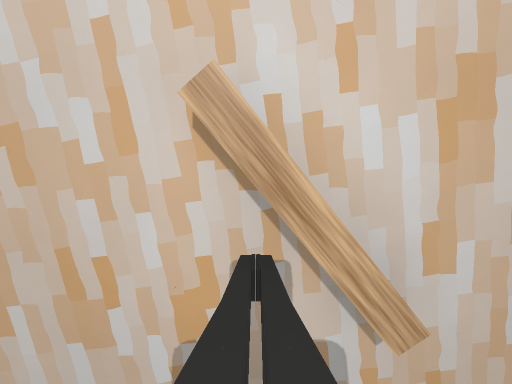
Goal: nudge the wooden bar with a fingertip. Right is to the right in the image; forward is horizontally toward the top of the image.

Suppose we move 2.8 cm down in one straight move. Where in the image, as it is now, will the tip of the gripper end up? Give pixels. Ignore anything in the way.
[255, 248]

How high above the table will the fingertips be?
-0.6 cm

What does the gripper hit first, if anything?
The table

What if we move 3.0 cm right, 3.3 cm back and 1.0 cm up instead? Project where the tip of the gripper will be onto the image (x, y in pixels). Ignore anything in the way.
[312, 337]
